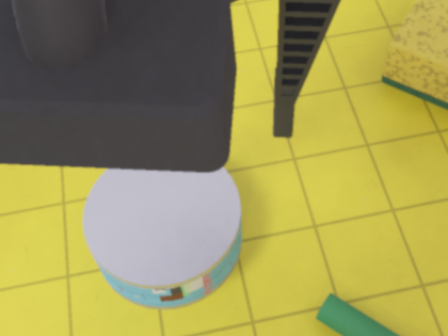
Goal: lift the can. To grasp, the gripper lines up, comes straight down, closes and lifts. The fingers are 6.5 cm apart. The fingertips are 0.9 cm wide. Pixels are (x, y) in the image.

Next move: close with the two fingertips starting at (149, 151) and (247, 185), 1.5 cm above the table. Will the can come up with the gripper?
No
